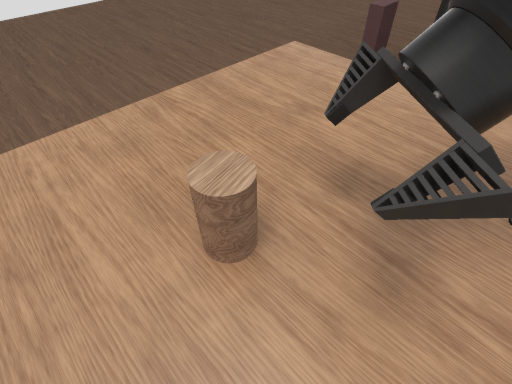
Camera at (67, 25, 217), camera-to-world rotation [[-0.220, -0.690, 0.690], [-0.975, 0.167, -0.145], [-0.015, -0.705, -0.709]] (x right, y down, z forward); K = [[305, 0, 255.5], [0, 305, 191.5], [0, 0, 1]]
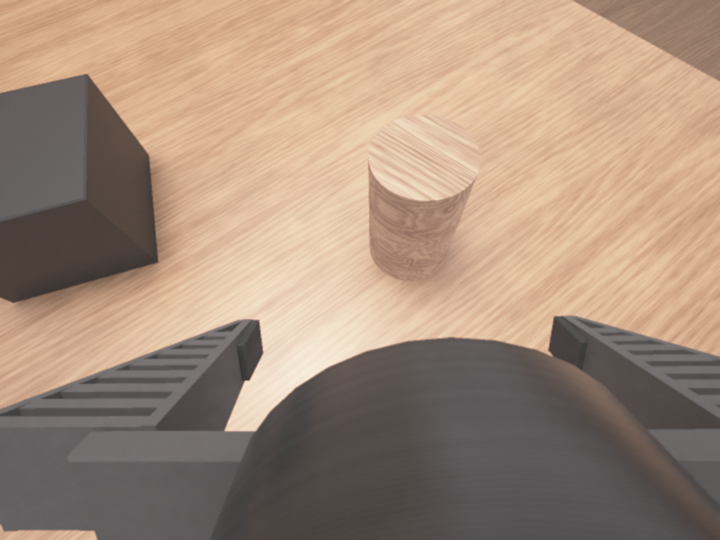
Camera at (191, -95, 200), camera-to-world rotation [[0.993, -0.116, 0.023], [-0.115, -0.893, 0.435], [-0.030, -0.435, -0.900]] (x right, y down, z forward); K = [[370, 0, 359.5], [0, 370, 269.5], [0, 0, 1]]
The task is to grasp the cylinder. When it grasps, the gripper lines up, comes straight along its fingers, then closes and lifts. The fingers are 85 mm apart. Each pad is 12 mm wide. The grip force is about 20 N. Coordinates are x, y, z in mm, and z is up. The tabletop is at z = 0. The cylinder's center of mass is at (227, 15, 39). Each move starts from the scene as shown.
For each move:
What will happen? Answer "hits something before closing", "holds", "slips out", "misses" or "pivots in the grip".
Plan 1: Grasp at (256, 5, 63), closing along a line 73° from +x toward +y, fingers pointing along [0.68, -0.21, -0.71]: holds
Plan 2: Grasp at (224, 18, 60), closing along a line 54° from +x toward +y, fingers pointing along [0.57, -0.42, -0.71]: holds
